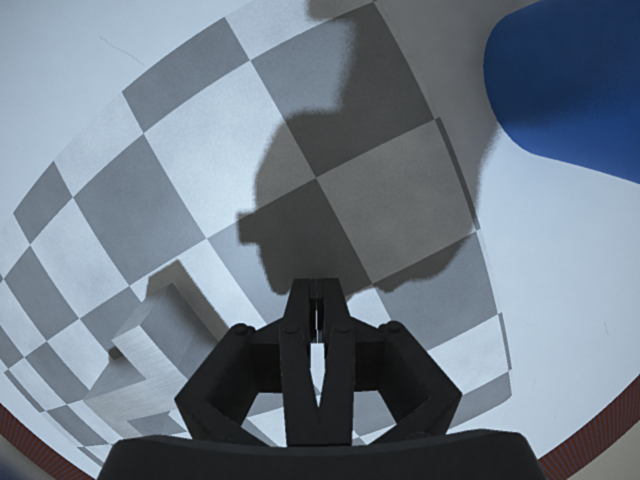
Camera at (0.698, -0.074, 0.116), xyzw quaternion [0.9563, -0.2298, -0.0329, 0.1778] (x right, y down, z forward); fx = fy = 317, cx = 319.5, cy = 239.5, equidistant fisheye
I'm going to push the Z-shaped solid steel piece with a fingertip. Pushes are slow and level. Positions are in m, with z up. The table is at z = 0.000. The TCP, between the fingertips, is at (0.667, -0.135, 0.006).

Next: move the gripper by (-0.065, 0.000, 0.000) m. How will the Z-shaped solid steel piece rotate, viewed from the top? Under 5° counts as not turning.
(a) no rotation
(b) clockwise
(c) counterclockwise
a
